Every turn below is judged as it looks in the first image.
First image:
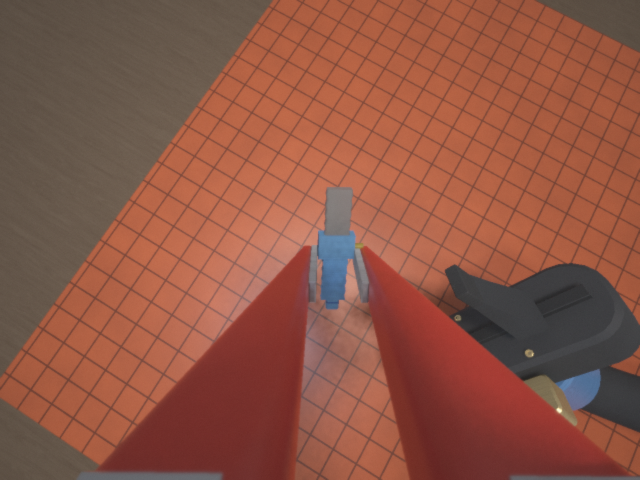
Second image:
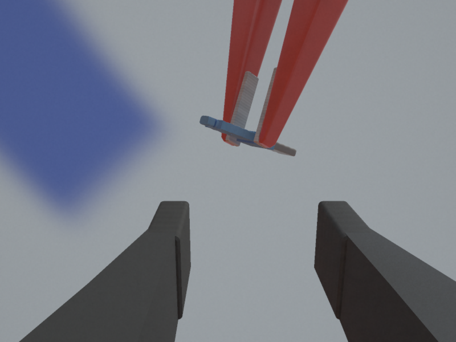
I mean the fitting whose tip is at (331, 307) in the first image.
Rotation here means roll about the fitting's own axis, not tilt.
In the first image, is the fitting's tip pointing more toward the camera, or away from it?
away
